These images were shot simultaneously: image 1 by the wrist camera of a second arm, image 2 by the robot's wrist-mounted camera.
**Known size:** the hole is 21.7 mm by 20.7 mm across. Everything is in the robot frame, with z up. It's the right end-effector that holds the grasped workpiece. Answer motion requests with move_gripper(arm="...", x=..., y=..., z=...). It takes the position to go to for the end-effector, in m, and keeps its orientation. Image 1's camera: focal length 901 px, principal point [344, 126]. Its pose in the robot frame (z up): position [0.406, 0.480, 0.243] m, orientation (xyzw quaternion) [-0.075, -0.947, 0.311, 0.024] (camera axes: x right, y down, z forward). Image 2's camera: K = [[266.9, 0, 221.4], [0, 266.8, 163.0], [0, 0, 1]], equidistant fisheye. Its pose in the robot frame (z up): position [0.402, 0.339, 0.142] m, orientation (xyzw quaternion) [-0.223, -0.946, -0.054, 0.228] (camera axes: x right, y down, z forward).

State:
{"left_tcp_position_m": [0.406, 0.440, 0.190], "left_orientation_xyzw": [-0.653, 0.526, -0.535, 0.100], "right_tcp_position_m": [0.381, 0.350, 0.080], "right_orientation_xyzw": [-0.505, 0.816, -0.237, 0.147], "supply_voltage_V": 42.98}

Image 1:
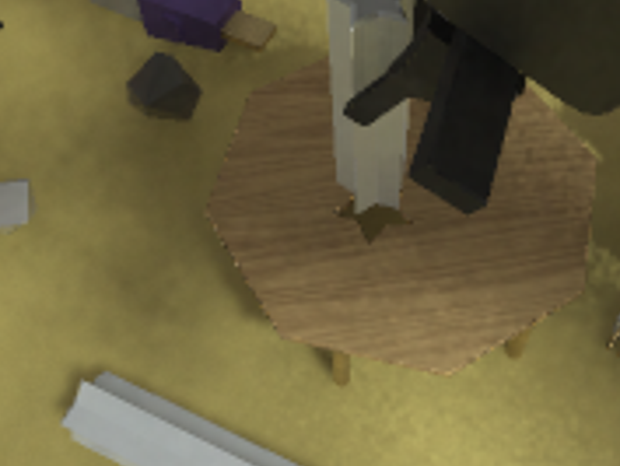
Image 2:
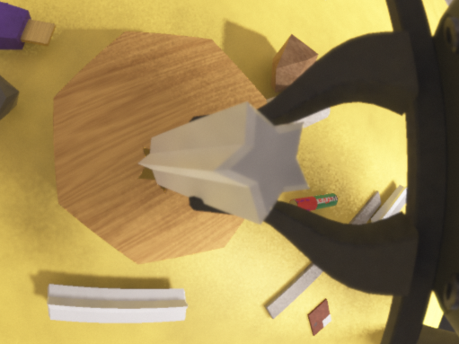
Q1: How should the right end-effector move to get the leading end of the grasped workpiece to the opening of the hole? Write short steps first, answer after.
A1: Now at [0.381, 0.350, 0.080]
Move by [0.000, 0.003, -0.005]
x: 0.381 + 0.000 = 0.381
y: 0.350 + 0.003 = 0.353
z: 0.080 - 0.005 = 0.075
So: move_gripper(arm="right", x=0.381, y=0.353, z=0.075)
